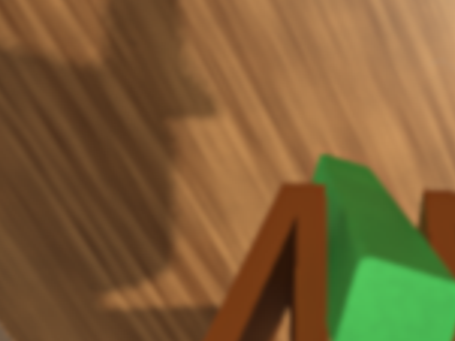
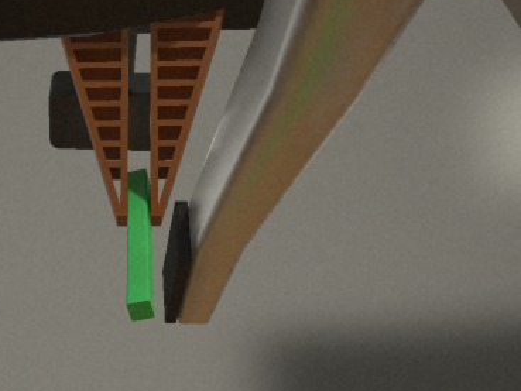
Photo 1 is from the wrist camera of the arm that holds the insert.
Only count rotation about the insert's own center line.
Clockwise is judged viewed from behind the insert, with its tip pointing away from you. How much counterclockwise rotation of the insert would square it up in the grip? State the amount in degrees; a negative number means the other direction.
14

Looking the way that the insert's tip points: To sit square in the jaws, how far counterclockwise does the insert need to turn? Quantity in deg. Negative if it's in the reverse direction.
14

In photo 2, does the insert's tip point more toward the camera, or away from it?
Toward
